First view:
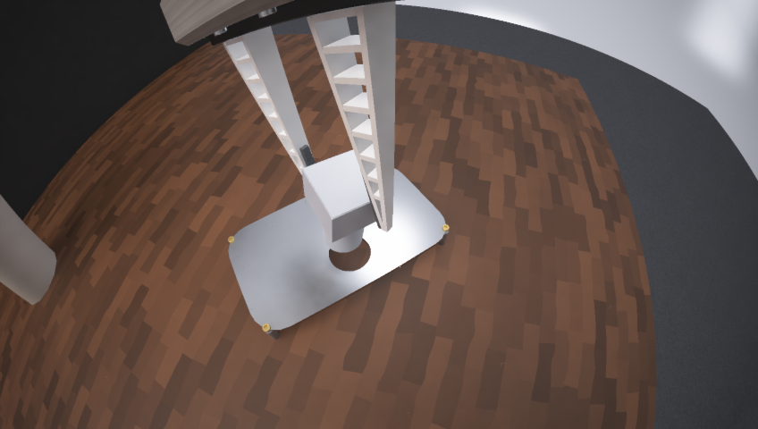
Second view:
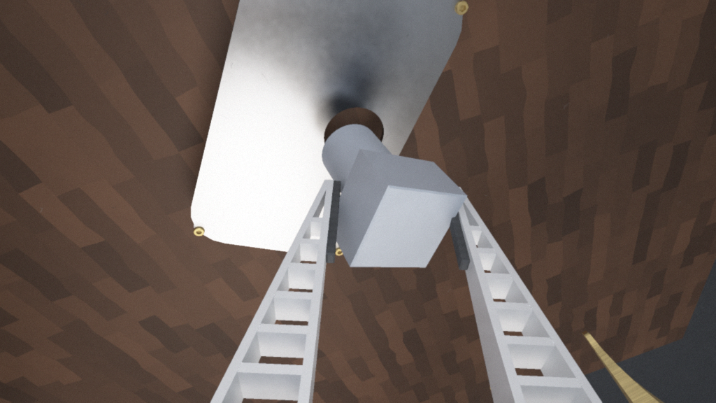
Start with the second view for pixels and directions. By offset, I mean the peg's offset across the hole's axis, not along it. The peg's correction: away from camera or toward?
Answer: Away from the camera.
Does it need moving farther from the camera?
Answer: Yes.
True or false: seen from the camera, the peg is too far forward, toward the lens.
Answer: True
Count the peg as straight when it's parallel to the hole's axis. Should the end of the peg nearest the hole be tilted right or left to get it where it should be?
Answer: right
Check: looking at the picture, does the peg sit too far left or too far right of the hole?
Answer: Too far left
